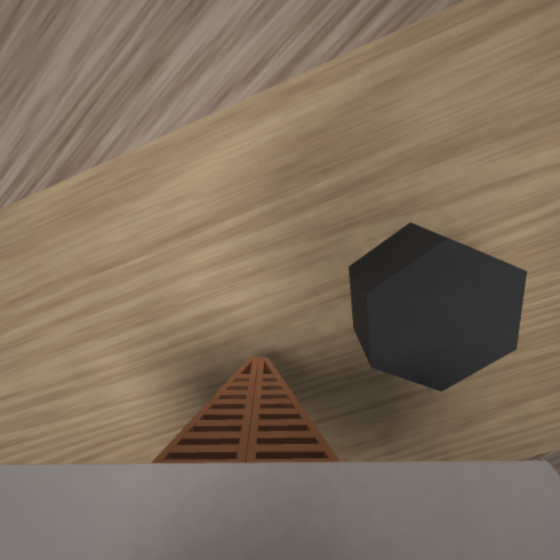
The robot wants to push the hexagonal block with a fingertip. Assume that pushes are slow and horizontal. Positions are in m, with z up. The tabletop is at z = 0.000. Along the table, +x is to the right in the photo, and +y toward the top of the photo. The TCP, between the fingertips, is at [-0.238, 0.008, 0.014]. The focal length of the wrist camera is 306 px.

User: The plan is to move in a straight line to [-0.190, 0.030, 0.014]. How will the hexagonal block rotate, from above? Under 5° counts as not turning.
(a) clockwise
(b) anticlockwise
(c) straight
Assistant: c
